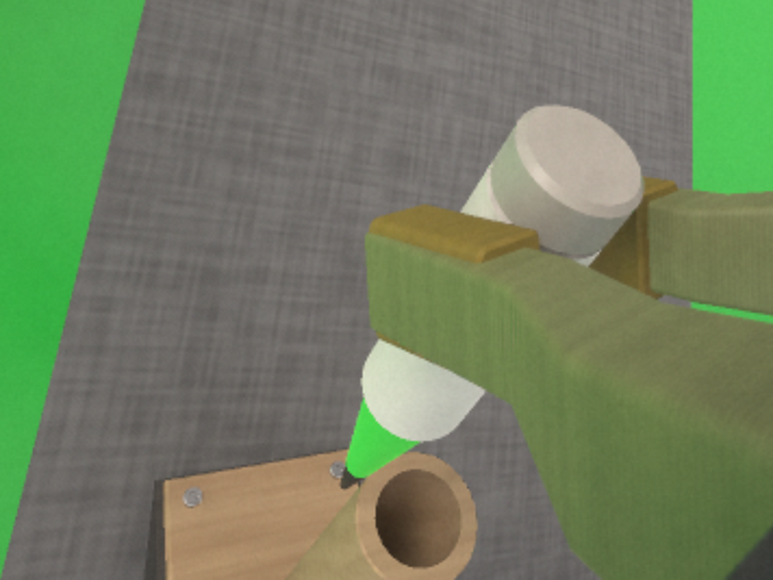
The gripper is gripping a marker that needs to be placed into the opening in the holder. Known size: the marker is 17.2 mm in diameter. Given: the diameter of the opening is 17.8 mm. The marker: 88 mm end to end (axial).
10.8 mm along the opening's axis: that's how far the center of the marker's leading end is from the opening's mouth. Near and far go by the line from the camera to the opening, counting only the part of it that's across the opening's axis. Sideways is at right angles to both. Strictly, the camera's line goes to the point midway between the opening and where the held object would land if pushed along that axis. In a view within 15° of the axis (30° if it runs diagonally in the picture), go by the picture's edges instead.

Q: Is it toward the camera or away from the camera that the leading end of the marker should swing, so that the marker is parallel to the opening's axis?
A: Toward
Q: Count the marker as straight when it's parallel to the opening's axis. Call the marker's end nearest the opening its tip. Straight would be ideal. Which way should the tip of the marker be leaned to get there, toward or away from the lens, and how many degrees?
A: Toward the lens, 3.1°
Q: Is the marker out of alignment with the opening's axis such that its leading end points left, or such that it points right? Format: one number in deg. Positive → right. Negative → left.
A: 0.9
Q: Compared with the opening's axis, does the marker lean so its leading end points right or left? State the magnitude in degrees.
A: Right, 0.9 deg
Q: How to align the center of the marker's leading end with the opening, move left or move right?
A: Right
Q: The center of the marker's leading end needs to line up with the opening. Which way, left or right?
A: Right
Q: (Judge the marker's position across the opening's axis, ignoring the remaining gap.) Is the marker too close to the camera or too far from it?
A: Too close
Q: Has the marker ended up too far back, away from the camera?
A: No
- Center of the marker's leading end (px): [344, 484]
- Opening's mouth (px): [419, 516]
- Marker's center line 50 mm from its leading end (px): [456, 329]
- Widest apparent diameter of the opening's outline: 99 px
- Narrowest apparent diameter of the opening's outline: 85 px
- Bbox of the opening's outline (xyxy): [375, 469, 461, 568]
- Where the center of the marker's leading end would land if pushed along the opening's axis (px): [322, 512]
